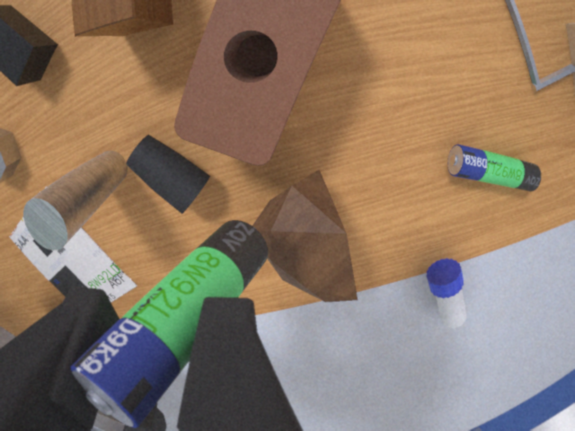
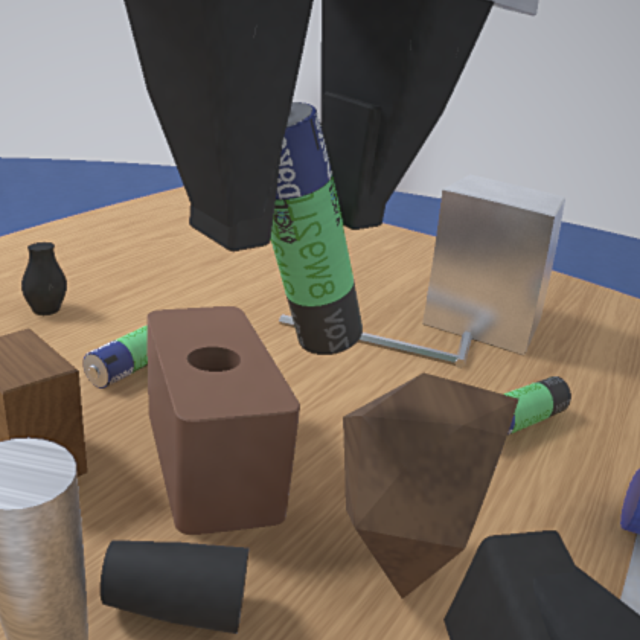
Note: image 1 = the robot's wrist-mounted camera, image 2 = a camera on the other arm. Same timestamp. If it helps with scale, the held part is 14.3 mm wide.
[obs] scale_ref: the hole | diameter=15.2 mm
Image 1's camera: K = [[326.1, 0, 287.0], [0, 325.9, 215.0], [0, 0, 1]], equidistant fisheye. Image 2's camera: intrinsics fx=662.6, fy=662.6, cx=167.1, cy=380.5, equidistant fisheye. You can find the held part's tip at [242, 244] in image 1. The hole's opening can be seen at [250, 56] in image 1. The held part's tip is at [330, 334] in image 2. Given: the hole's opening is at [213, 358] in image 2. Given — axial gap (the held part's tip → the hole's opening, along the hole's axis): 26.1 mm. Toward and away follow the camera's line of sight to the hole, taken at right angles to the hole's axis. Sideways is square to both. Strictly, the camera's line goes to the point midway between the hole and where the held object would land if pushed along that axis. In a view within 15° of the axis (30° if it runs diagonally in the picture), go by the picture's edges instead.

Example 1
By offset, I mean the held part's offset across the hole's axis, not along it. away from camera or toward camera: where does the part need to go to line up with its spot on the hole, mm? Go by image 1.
toward camera, 40.5 mm

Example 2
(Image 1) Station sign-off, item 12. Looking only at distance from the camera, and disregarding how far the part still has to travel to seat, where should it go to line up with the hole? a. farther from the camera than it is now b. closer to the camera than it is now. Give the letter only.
b

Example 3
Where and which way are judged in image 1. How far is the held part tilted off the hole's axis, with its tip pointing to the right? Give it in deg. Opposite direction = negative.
19

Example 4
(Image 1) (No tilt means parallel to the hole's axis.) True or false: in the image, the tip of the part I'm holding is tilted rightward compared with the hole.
True
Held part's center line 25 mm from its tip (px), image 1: [184, 307]
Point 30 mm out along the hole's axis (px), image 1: [233, 58]
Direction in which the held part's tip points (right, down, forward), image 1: [0.36, -0.44, 0.82]
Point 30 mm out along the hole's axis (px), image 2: [217, 256]
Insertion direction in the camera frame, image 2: [0.00, 0.87, 0.49]
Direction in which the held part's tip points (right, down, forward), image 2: [0.32, 0.72, 0.61]
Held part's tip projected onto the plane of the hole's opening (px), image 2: [317, 435]
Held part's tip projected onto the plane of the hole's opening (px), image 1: [252, 199]
